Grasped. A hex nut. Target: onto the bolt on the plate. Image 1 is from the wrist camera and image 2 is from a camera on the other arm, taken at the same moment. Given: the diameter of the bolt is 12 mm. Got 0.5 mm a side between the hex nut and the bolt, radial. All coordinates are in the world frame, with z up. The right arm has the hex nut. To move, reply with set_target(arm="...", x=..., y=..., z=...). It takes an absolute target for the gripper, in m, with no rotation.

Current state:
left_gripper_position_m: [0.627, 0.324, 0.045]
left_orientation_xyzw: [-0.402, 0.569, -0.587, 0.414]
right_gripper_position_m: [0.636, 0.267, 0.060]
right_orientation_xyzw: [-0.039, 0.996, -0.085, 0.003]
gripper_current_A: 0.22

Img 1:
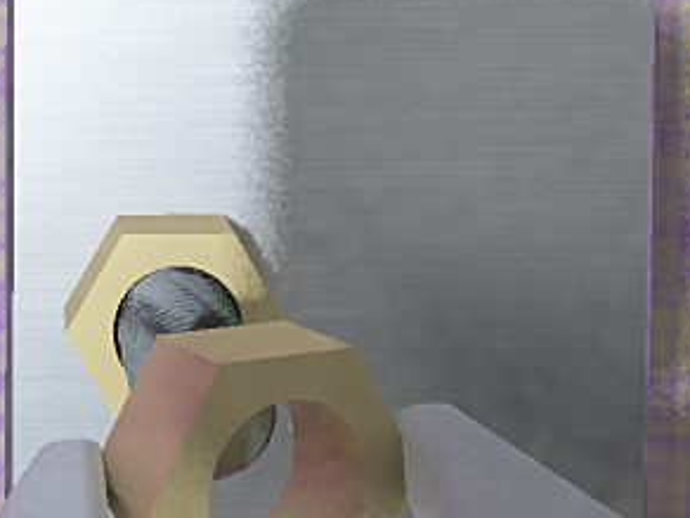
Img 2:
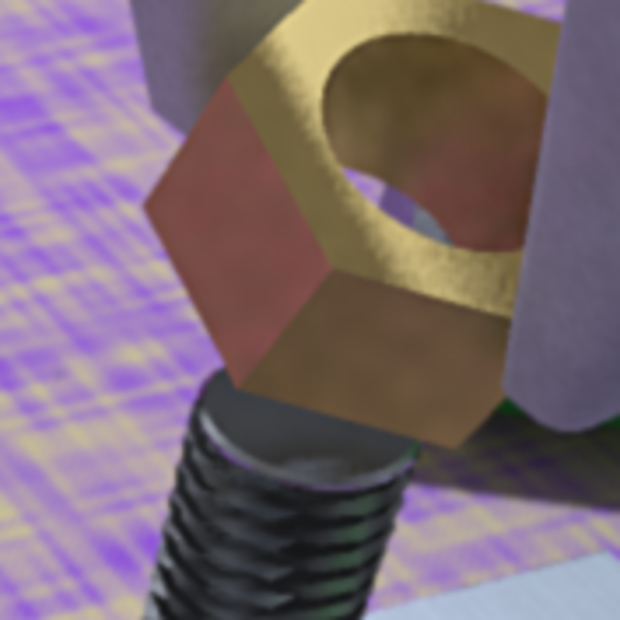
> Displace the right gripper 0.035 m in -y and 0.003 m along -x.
set_target(arm="right", x=0.633, y=0.232, z=0.060)
